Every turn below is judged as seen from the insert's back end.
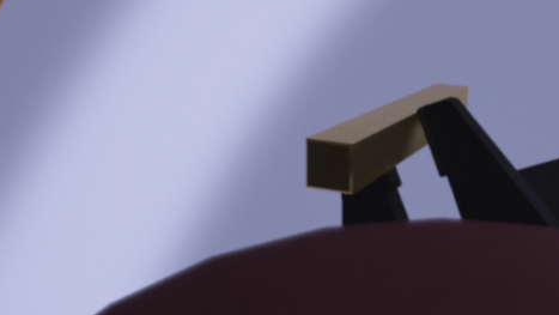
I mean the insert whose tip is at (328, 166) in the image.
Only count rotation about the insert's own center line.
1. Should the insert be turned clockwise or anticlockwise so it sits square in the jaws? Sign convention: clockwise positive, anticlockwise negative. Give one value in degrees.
23
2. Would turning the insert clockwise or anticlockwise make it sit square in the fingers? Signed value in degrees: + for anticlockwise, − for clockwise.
-23
